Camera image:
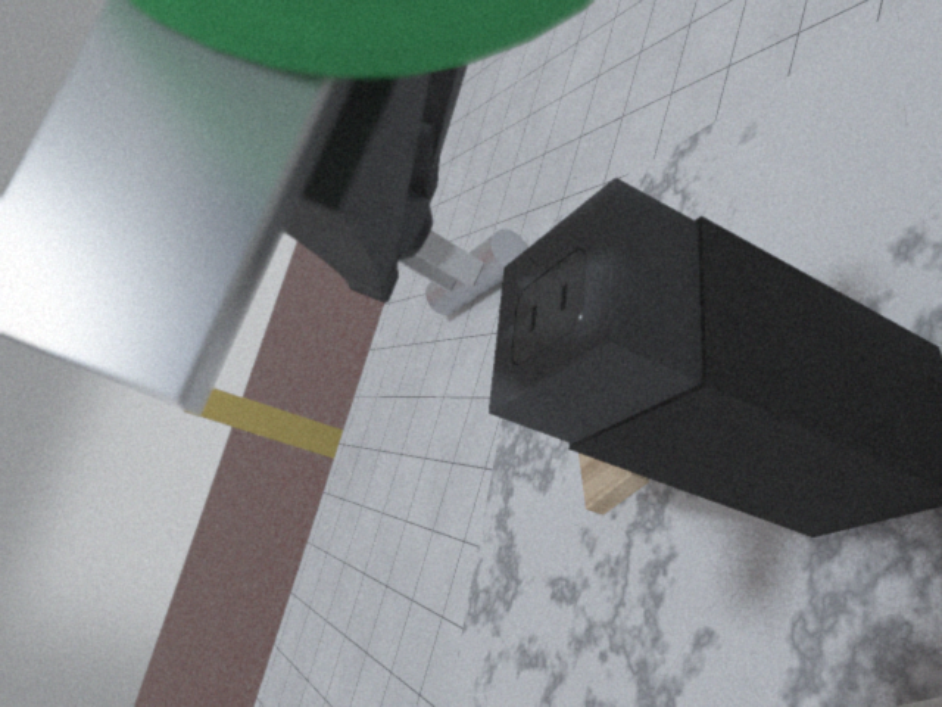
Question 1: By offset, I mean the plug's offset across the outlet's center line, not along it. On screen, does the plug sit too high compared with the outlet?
No

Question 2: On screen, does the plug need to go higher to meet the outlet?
Yes

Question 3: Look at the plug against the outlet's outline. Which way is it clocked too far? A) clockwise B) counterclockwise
A

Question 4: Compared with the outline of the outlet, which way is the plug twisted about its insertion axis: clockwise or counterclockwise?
It's twisted clockwise.

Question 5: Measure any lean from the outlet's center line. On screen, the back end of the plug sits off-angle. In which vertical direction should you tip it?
Down

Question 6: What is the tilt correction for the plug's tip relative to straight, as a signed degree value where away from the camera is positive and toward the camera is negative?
+4°

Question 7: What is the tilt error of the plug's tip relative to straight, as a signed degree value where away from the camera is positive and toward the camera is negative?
-4°

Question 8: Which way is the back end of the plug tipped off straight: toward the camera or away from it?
The back end is tipped away from the camera.
